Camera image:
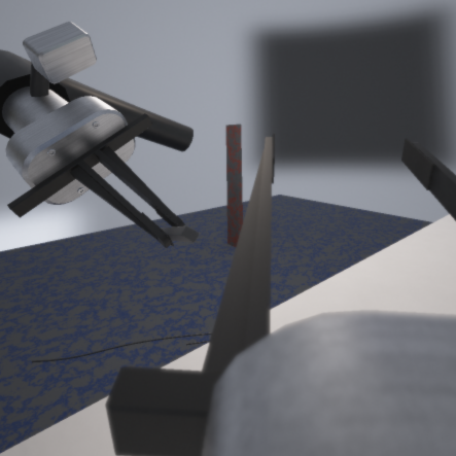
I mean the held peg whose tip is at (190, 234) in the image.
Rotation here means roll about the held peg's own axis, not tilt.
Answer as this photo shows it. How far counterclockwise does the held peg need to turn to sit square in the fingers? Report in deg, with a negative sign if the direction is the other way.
-19
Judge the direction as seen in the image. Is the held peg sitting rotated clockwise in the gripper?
No
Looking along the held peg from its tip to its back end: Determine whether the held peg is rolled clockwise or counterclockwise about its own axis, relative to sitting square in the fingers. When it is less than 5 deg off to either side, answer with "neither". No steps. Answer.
Counterclockwise
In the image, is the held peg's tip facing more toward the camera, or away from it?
Toward
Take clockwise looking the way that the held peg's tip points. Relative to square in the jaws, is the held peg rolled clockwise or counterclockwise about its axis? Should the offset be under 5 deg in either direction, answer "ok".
Clockwise
